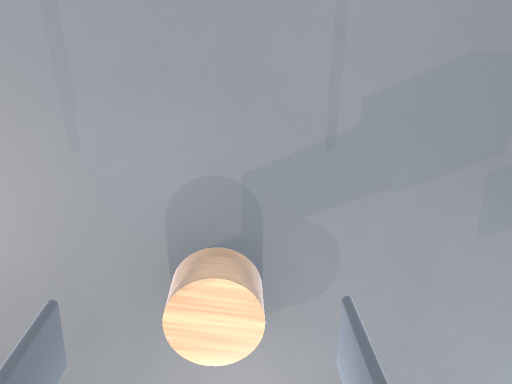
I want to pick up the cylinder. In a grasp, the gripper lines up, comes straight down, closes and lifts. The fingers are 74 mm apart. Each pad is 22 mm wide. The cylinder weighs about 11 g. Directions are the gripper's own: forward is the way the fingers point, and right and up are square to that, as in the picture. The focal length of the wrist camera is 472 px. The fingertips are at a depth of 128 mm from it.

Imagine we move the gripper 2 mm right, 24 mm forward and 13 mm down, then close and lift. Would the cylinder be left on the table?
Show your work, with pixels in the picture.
Open fingertips: (99, 322) and (326, 319)
Their height above the table: 18 mm
Way in: clear.
The fingers overlap it by 4 mm from their tips.
Width at the pads: 32 mm
Once gripped, the pads press on it head-on.
Weight: about 11 g
Center of mass: (215, 304), 2 mm horizontally from the middle of where it's gripped
The pads can hold that.
Answer: No

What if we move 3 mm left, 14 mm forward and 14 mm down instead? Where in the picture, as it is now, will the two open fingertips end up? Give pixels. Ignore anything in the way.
(75, 345) and (317, 341)
